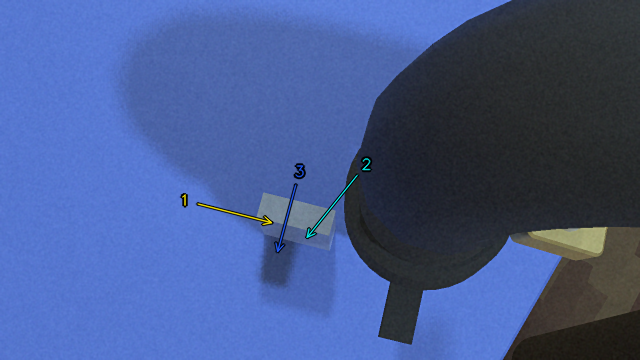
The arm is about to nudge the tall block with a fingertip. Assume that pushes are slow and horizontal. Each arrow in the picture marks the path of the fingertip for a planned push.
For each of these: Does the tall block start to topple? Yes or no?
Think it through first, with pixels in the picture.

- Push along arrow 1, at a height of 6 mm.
Center of mass: (298, 222)
Path: (197, 203) to (271, 222)
The push is 6 mm up, and the edge of the base is 23 mm past the center of mass.
Tipping takes table friction over about 3.8, and most tables have less.
Answer: No
